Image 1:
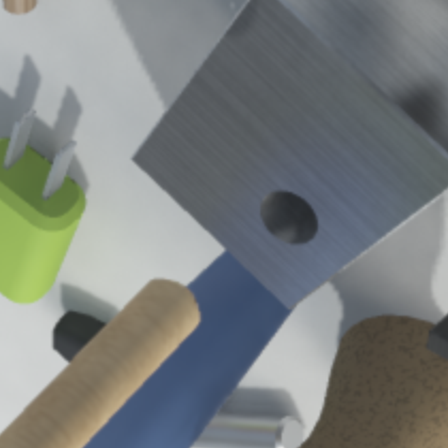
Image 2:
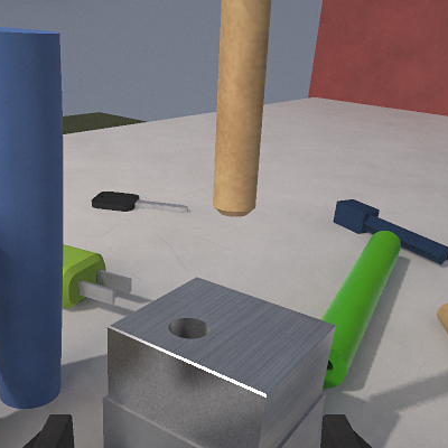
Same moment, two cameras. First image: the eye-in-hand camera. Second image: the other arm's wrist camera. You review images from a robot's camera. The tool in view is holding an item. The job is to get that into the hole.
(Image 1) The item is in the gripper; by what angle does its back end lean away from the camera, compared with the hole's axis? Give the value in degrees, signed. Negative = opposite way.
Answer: +3
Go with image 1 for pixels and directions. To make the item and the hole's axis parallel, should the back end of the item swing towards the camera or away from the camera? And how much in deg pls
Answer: 3 degrees towards
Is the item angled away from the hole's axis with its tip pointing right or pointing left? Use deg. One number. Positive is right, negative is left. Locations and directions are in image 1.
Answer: +1
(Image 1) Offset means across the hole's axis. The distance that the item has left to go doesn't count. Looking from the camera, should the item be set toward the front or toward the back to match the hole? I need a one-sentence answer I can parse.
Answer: It should be set toward the back.
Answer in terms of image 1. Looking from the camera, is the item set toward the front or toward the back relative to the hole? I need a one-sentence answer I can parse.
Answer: It is set toward the front.
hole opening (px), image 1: (288, 218)
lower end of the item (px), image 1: (178, 297)
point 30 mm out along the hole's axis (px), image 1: (184, 332)
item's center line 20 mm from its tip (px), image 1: (94, 384)
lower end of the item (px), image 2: (233, 212)
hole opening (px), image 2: (189, 327)
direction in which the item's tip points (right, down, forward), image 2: [-0.03, 0.90, 0.43]
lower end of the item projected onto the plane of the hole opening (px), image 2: (221, 330)
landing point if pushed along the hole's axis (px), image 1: (291, 176)
